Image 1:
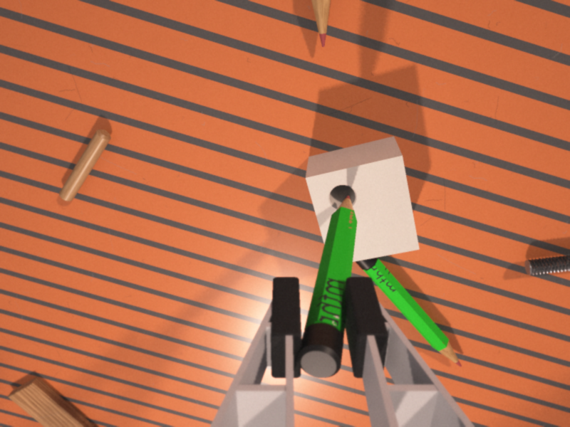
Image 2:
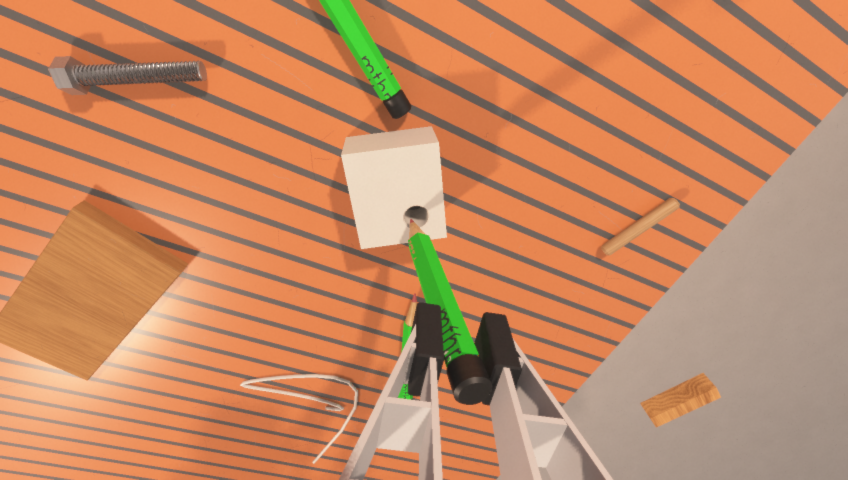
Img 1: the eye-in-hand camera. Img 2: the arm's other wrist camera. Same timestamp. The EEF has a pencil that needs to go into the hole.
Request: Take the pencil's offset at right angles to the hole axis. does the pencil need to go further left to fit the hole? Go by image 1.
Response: yes
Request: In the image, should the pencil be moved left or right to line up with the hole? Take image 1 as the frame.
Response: Left
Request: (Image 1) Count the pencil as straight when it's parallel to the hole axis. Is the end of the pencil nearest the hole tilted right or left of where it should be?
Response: right
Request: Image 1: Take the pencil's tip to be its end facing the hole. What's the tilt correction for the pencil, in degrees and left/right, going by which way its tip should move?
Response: 6° left
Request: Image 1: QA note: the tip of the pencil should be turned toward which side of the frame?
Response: Left
